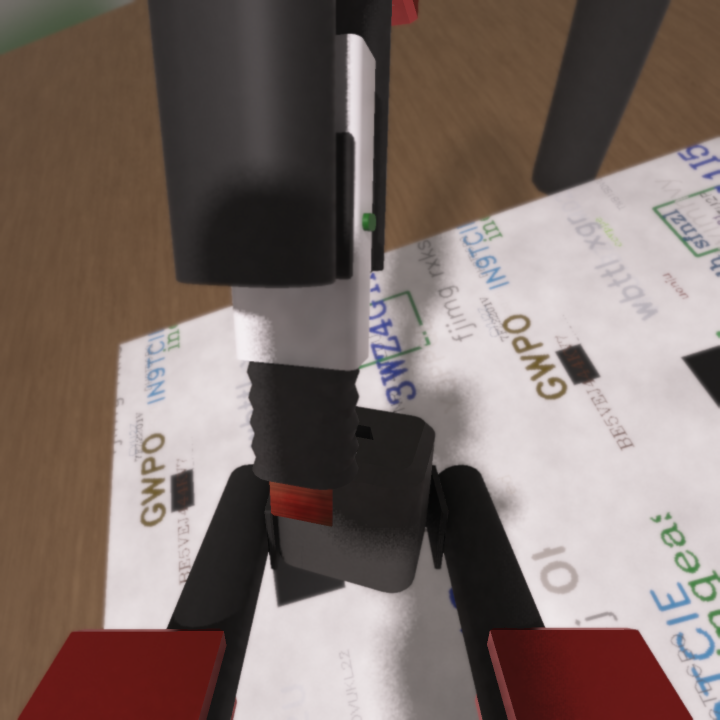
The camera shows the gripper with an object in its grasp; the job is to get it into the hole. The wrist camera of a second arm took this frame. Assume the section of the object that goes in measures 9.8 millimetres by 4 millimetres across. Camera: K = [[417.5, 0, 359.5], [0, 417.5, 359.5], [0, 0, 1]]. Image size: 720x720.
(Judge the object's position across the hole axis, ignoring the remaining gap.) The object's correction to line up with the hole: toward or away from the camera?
Away
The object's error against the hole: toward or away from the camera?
Toward
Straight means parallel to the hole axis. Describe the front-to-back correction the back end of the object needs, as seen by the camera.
Leaning toward the camera
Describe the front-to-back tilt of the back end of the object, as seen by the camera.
Leaning away from the camera
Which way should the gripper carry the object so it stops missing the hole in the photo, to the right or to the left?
It should carry it to the right.
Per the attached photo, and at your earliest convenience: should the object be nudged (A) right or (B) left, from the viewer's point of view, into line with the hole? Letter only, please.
A
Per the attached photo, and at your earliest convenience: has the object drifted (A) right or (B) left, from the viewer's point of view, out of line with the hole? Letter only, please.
B
